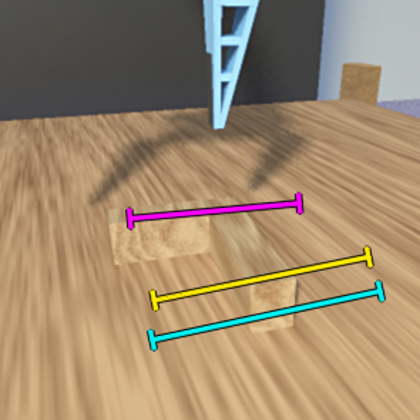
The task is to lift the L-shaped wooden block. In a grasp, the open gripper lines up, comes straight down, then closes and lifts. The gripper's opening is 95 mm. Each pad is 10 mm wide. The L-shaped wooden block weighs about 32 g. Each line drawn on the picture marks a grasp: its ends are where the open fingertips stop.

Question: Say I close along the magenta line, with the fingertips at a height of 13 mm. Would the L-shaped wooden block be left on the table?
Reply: Yes
